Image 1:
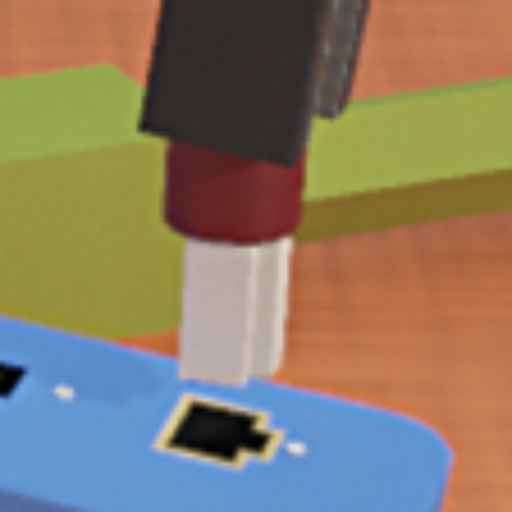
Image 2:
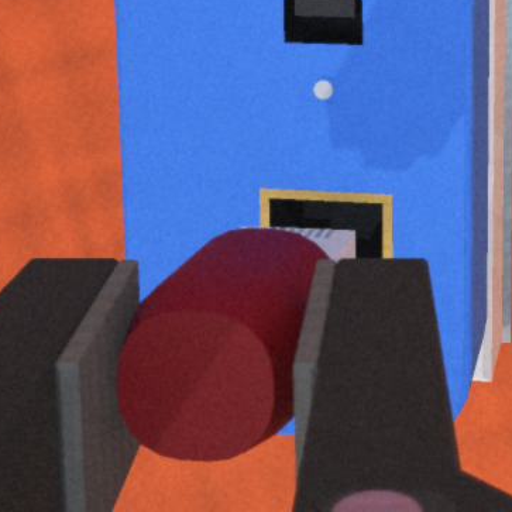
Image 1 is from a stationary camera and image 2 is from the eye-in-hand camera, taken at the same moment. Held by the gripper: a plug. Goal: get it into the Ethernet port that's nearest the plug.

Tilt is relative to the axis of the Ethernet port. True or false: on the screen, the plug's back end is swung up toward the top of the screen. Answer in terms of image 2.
True
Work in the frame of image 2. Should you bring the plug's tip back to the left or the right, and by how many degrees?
The right, 2°
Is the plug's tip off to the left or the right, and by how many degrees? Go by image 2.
The left, 2°
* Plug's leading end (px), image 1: [223, 364]
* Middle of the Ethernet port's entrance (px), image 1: [212, 431]
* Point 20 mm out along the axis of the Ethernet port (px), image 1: [244, 251]
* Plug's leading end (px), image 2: [299, 259]
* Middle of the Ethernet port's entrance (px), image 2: [326, 233]
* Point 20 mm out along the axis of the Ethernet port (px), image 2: [277, 307]
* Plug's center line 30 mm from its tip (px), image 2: [221, 354]
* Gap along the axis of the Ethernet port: 8 mm
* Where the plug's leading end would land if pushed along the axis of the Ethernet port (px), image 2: [317, 233]
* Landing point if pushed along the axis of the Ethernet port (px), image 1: [210, 435]
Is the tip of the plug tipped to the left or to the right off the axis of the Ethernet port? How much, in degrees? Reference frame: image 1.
Right, 6 deg
